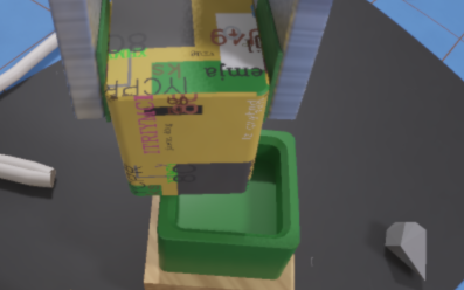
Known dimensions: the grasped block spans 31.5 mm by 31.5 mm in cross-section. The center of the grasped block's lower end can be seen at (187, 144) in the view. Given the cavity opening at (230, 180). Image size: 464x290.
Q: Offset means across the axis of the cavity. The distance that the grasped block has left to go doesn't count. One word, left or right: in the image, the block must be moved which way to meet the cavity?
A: right
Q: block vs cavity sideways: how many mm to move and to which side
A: 13.6 mm, right
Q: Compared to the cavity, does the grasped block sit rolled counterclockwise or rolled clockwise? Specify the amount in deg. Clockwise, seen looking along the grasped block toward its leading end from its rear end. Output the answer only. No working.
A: Counterclockwise, 5 degrees
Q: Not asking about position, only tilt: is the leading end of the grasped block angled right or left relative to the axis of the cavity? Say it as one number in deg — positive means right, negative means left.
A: 2
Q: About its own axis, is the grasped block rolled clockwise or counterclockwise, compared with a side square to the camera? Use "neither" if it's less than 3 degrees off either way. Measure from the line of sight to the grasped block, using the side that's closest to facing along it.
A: neither
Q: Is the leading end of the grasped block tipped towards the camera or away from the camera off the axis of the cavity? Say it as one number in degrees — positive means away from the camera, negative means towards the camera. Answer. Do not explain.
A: 4
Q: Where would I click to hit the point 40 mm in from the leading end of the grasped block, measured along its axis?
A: (184, 44)
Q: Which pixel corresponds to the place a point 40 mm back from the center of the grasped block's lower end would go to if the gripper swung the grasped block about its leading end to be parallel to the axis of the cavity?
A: (192, 36)
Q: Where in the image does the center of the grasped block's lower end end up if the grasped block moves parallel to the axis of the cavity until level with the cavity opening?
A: (186, 177)
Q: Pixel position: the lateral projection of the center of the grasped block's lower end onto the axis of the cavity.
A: (237, 148)
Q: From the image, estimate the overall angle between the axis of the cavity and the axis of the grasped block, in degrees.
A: 4 degrees
